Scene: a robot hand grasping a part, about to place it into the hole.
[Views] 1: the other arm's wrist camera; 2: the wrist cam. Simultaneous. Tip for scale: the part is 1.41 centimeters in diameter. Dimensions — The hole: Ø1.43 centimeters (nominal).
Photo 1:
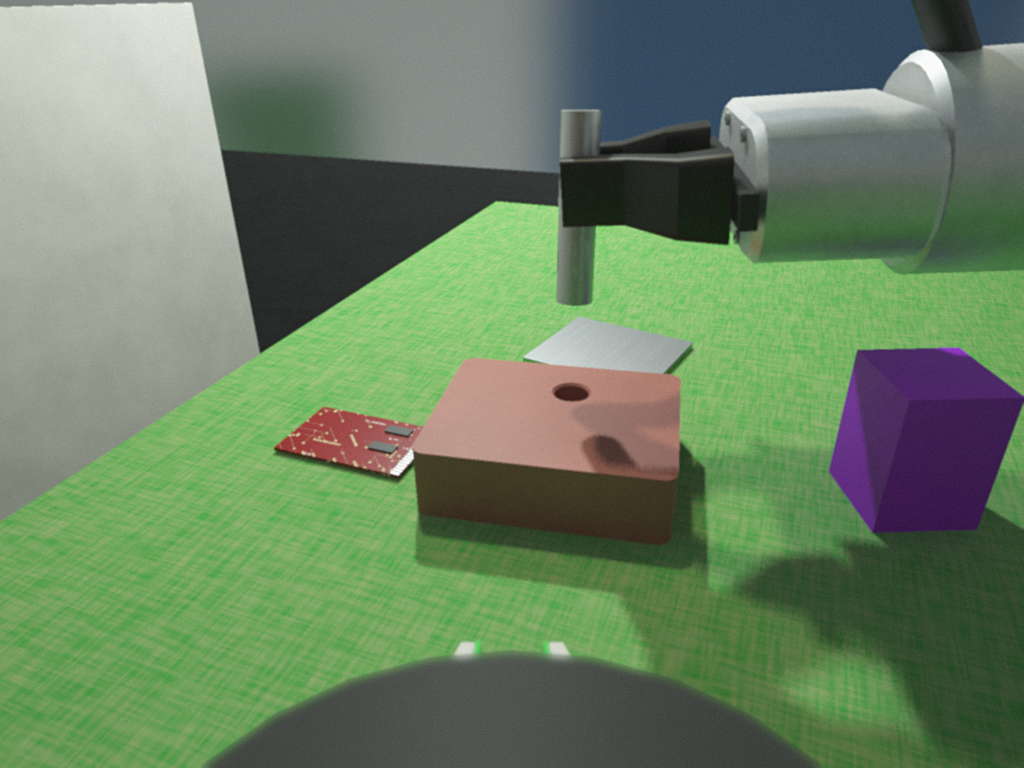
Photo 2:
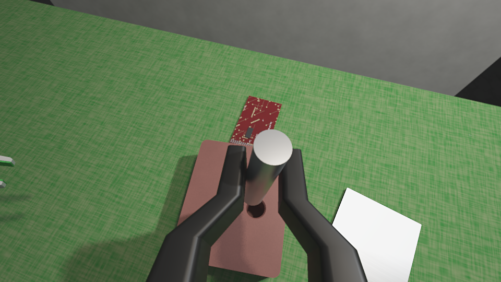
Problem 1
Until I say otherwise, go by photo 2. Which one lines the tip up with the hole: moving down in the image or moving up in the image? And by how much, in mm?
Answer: 0 mm
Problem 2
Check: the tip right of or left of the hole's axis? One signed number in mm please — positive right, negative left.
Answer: -2
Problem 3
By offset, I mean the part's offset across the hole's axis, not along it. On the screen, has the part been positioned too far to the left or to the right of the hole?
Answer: It has been positioned too far to the left.
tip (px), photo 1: [574, 301]
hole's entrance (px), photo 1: [571, 391]
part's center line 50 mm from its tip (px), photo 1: [579, 164]
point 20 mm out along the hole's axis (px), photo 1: [572, 347]
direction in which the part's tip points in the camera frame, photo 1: [-0.01, 0.93, 0.37]
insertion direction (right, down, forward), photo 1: [0.01, 0.88, 0.47]
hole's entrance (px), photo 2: [255, 208]
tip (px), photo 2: [252, 193]
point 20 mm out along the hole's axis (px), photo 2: [255, 201]
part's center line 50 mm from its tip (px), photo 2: [265, 164]
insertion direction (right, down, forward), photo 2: [0.02, 0.46, 0.89]
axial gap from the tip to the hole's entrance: 41 mm
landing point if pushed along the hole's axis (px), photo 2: [253, 207]
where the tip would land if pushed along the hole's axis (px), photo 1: [571, 394]
